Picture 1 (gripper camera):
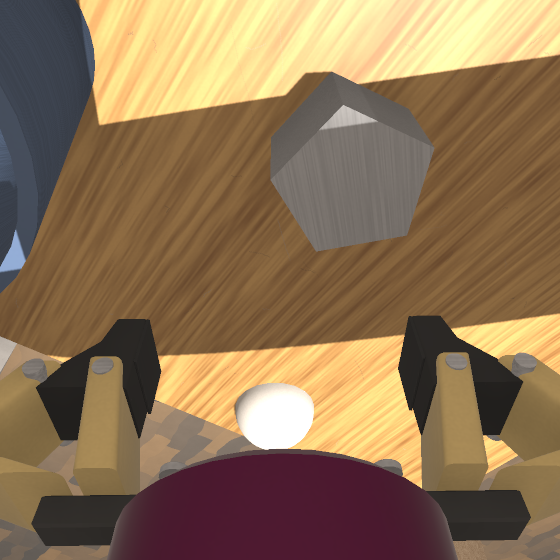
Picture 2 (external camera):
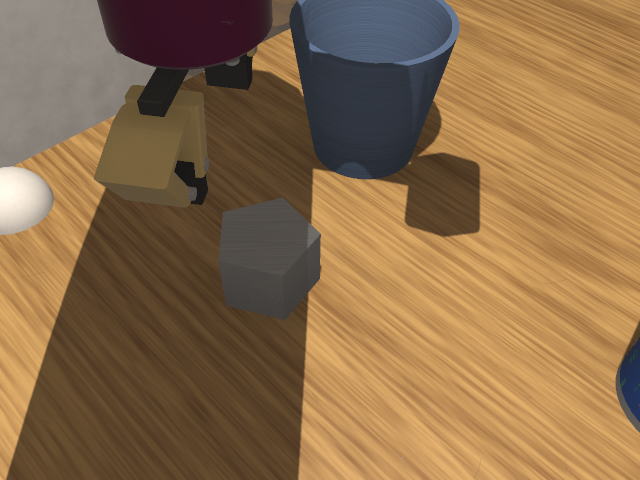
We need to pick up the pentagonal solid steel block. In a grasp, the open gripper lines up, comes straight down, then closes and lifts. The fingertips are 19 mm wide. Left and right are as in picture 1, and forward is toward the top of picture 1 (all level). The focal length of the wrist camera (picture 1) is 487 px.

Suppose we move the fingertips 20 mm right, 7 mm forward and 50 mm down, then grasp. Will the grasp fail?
No

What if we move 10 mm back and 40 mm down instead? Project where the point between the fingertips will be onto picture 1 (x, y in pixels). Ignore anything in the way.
[278, 282]

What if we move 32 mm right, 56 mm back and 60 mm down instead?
[352, 336]
